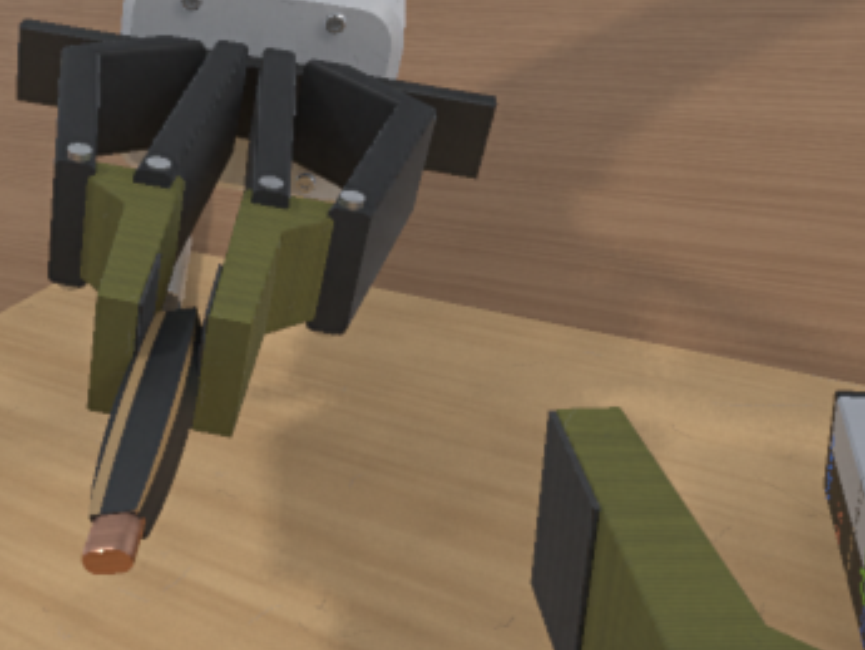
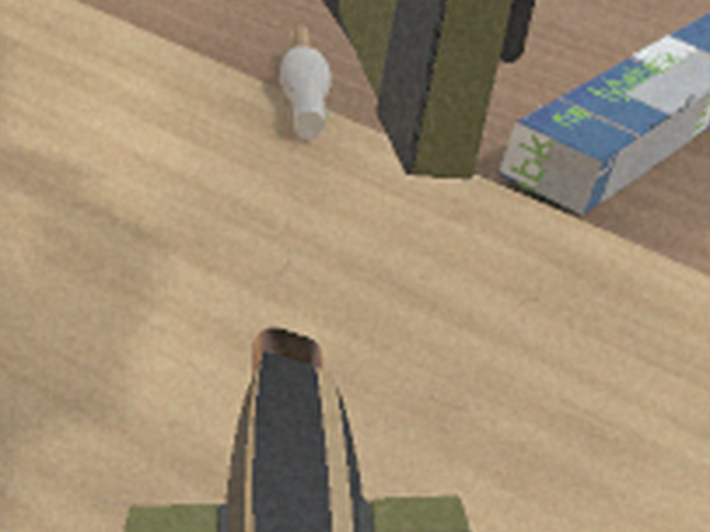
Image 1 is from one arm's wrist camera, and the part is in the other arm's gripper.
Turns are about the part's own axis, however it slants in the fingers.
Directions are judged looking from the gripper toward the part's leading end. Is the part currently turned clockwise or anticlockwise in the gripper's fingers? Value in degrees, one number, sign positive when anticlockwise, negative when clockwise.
-22

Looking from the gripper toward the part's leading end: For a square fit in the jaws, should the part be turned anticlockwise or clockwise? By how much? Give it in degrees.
Anticlockwise, 22°

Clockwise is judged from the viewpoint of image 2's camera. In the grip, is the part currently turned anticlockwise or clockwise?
Clockwise
